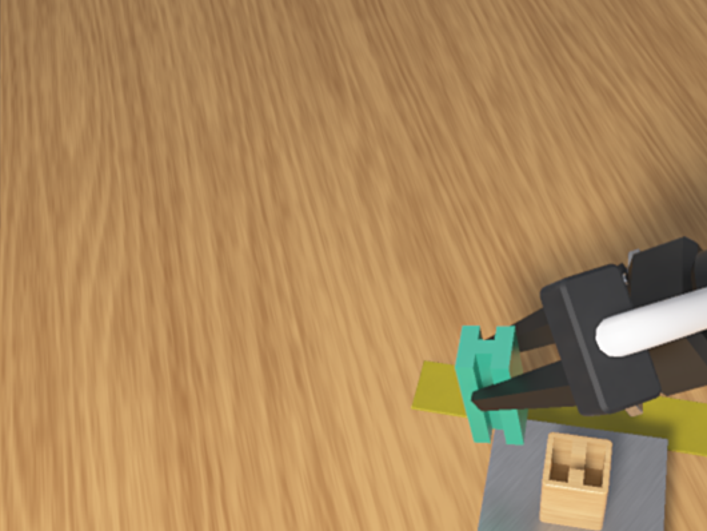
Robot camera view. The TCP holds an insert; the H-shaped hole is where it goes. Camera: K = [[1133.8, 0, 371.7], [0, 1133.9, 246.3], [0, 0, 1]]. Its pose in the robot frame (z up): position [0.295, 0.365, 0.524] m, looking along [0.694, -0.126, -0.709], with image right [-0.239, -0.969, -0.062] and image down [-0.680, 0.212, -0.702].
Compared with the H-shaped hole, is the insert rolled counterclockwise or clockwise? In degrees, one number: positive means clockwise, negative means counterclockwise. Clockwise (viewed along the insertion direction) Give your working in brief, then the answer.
Across its tip, its midline runs from [477, 421] to [526, 423]
Matched to the H-shaped hole, that would run from [477, 421] to [526, 424]
So it's rolled about 1° counterclockwise
So: -1
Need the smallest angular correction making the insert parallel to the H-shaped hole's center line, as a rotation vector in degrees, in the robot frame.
[8, -2, 0]
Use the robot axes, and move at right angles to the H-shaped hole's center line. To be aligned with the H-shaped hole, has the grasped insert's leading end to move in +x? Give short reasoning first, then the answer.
Move right ≈ 38.8 mm, along [-0.39, -0.92, 0.00]
Move away from the camera ≈ -13.7 mm, along [0.92, -0.39, 0.00]
x: 38.8 × -0.39 + -13.7 × 0.92 = -27.7 mm
So: no
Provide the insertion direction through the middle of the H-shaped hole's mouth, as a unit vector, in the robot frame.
[0.00, 0.00, -1.00]
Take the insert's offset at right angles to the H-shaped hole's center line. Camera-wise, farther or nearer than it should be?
Farther
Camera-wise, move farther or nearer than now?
Nearer
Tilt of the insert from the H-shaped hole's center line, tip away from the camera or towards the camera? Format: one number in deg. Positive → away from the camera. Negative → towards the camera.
2
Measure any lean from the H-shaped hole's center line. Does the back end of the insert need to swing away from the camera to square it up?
Yes
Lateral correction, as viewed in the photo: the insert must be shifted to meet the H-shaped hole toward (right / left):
Right
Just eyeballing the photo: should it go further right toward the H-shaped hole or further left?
It should go further right.
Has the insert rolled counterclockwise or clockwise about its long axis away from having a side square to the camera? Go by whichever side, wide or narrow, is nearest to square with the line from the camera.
clockwise
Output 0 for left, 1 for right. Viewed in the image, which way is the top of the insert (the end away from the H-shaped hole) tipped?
0
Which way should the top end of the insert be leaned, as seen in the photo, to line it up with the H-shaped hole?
Right
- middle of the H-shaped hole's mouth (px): [577, 461]
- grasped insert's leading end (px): [501, 422]
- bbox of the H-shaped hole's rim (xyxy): [548, 437, 606, 487]
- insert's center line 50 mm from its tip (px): [488, 362]
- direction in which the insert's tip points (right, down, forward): [0.21, 0.68, 0.70]
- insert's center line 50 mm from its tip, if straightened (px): [503, 360]
